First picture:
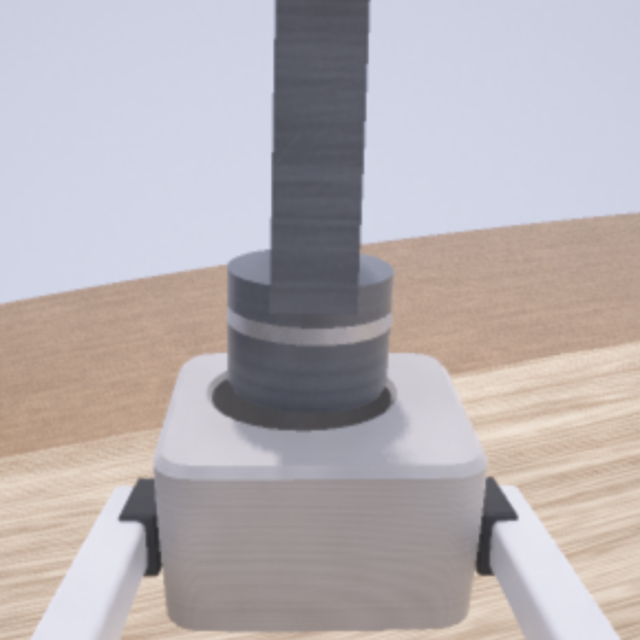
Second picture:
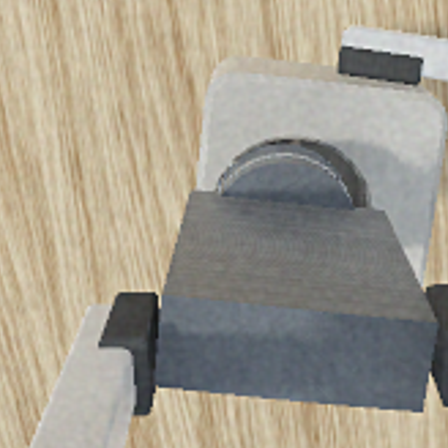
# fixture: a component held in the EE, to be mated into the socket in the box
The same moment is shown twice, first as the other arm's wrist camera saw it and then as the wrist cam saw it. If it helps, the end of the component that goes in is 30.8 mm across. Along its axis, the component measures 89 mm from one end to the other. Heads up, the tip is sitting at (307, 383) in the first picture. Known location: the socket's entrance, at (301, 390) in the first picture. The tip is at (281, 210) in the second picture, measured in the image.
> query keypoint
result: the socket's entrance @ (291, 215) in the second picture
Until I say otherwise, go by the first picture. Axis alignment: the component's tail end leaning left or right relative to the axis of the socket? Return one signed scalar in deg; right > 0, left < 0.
1.2

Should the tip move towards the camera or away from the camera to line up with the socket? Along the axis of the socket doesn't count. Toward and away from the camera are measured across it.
towards

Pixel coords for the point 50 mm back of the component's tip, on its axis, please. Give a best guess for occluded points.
(314, 121)

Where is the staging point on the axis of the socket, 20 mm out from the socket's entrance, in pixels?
(302, 289)

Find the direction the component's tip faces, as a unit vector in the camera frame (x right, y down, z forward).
[-0.02, 0.91, 0.41]

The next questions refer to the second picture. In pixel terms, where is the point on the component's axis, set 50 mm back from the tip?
(287, 276)

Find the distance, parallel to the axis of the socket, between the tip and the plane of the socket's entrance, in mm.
0.5 mm

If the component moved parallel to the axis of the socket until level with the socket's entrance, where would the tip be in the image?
(281, 209)

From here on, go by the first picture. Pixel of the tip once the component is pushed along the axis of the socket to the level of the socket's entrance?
(307, 385)
